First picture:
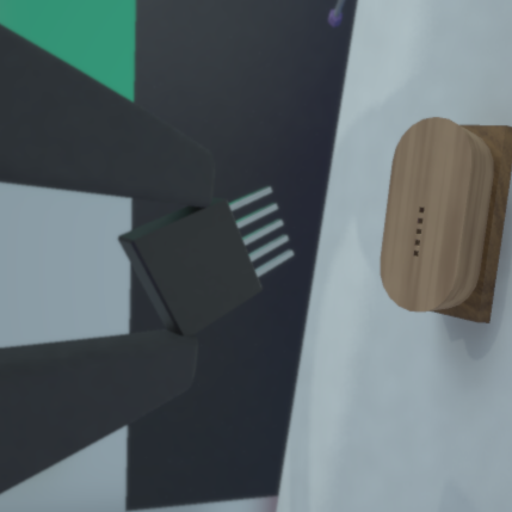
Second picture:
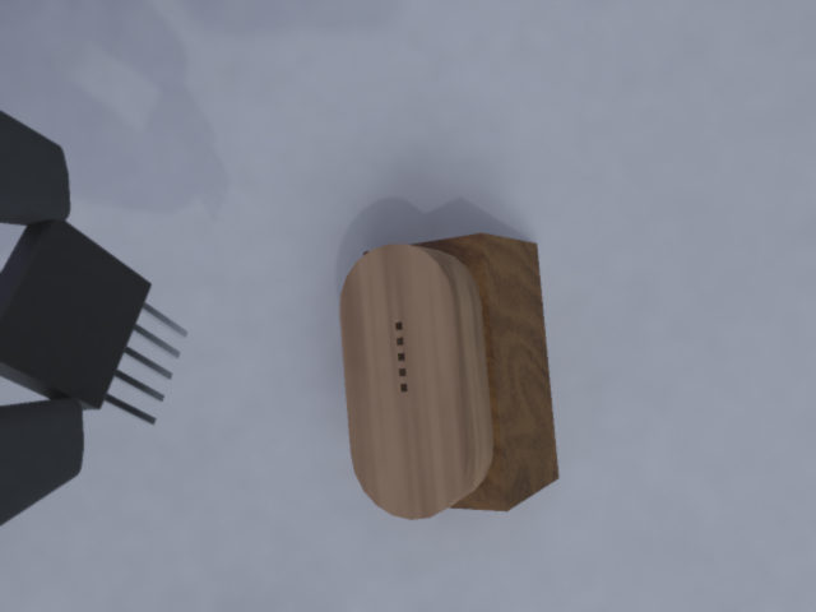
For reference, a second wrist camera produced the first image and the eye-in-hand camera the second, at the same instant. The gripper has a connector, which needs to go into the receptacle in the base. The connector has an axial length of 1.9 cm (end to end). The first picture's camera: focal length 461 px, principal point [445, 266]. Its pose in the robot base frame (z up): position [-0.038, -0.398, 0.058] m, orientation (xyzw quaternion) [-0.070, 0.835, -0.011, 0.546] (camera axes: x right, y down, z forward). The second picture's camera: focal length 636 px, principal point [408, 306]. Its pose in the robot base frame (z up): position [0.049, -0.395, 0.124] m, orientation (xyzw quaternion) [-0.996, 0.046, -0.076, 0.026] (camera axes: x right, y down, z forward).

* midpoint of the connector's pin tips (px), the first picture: [280, 221]
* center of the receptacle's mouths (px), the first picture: [418, 231]
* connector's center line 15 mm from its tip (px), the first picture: [186, 272]
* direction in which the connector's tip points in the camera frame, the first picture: [0.53, -0.48, 0.70]
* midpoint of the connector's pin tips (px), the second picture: [169, 376]
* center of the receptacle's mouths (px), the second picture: [400, 356]
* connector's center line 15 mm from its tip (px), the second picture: [51, 306]
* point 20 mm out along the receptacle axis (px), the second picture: [330, 366]
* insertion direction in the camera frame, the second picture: [0.47, 0.00, 0.88]
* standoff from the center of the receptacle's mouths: 43.5 mm
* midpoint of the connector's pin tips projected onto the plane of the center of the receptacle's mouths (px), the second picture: [377, 352]
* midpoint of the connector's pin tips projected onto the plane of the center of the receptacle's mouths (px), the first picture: [433, 238]
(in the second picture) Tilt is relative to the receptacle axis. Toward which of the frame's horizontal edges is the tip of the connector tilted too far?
Toward the bottom edge
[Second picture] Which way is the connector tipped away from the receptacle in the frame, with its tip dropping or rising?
dropping
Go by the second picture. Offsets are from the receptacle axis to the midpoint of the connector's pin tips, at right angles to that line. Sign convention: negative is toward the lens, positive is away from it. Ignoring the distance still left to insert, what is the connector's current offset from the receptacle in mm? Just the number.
4.2
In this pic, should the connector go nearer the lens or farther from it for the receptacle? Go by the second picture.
Nearer
